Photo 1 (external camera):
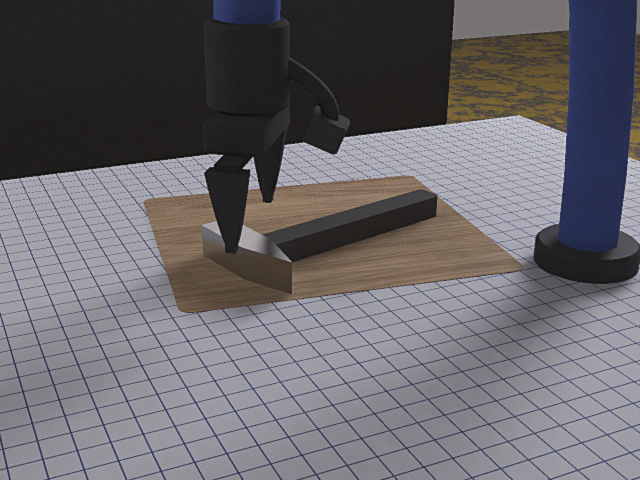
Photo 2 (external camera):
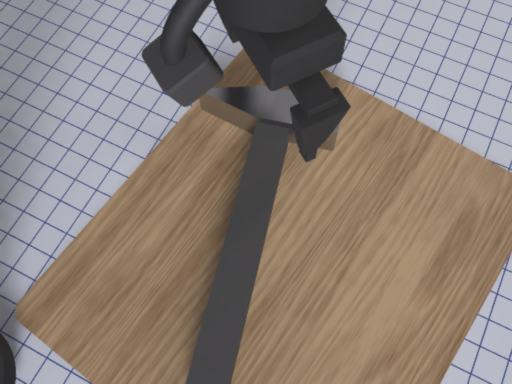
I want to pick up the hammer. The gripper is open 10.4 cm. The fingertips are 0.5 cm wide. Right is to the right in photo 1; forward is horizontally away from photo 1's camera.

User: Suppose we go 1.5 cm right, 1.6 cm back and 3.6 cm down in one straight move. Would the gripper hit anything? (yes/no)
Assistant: yes
